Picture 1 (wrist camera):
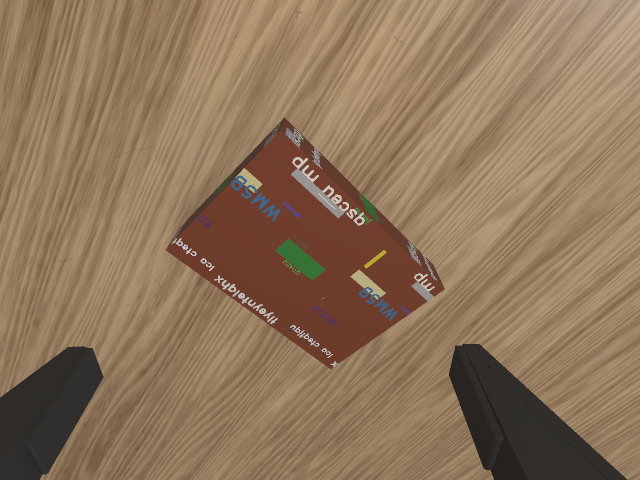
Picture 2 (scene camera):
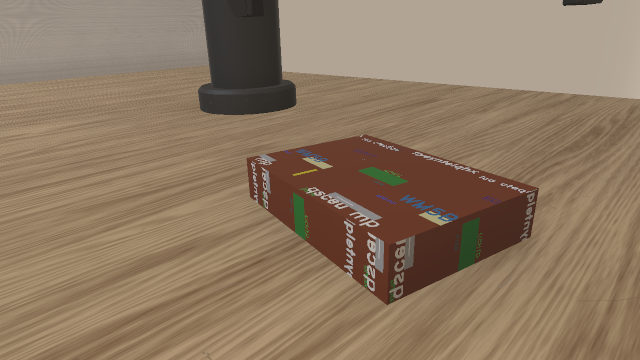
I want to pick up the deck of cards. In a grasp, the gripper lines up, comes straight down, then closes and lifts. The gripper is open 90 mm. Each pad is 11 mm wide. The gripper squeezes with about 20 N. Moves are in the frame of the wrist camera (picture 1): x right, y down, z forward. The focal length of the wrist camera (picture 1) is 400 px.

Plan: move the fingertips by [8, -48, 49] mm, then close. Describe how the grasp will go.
It slips out as the fingers close.

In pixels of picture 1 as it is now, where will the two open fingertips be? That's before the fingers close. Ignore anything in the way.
[191, 195] and [429, 195]

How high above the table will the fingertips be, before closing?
6 mm

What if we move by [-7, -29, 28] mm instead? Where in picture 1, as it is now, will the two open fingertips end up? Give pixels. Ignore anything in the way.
[125, 247] and [400, 246]

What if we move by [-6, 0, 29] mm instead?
[128, 333] and [403, 332]
